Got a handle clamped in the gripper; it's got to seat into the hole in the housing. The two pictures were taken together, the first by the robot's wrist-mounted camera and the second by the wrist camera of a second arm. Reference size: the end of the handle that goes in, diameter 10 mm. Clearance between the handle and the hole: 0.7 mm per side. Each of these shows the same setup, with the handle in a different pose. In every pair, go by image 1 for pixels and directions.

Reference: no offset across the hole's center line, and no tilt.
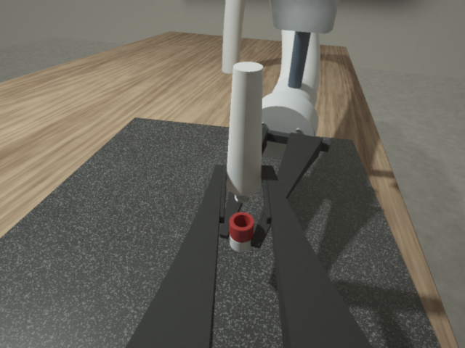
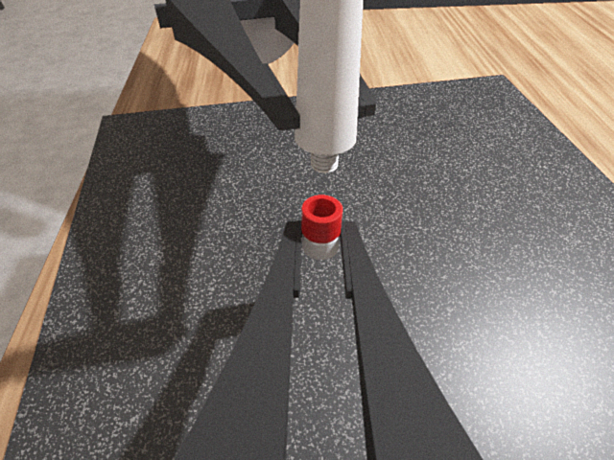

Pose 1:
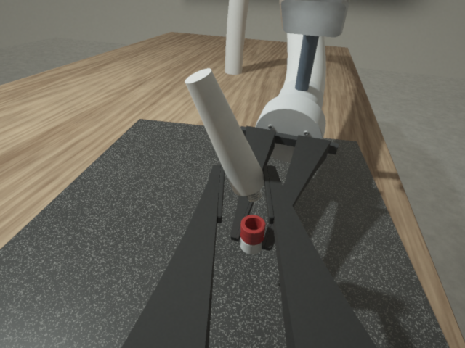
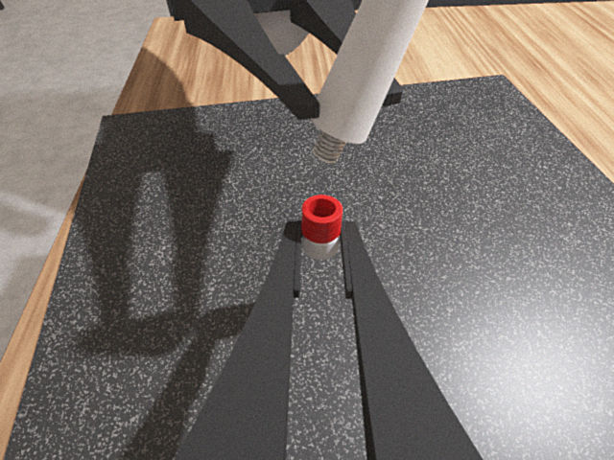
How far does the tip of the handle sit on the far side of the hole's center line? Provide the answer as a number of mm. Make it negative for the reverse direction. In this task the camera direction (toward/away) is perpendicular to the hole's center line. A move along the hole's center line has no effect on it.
0.0

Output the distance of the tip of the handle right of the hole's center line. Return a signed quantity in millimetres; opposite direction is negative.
-0.1

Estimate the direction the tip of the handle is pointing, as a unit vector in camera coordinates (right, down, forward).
[0.37, 0.73, 0.58]

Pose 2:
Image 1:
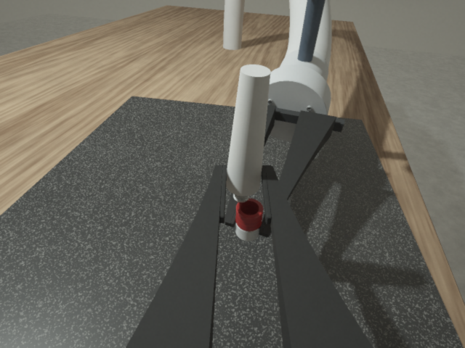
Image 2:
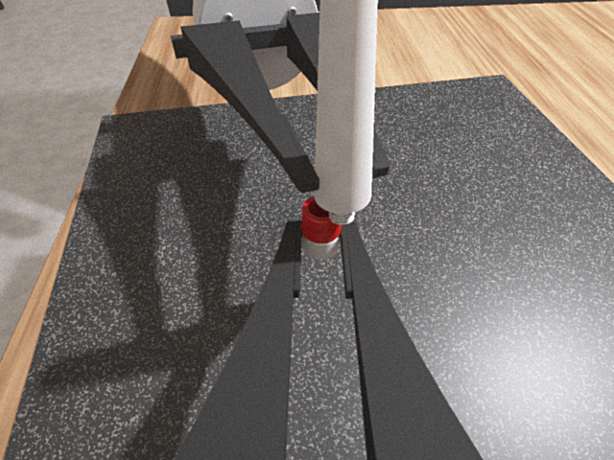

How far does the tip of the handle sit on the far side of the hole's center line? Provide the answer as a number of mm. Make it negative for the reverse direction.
7.8

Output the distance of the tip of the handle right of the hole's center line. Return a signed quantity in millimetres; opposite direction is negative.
-5.6

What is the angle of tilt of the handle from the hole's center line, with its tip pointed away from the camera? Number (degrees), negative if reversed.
0

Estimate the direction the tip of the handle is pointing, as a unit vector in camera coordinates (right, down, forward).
[-0.06, 0.74, 0.67]

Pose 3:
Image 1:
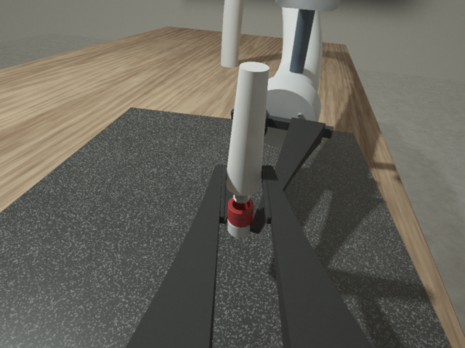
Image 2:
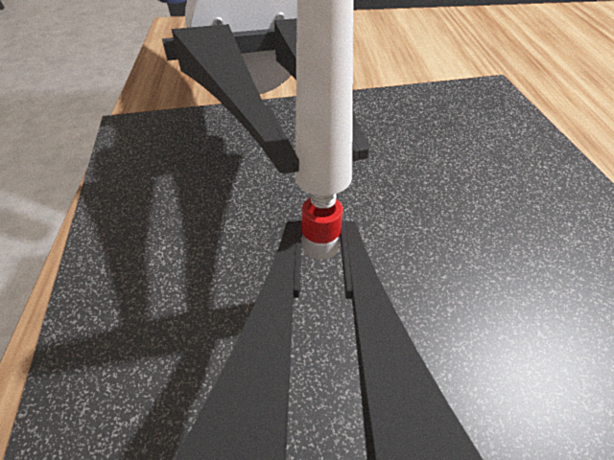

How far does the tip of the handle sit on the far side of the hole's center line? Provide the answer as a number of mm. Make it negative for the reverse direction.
0.7

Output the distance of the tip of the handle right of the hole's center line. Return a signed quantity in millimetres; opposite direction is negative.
0.0

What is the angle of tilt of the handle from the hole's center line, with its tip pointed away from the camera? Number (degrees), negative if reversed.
0

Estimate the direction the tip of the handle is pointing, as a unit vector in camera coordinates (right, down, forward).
[-0.05, 0.78, 0.62]
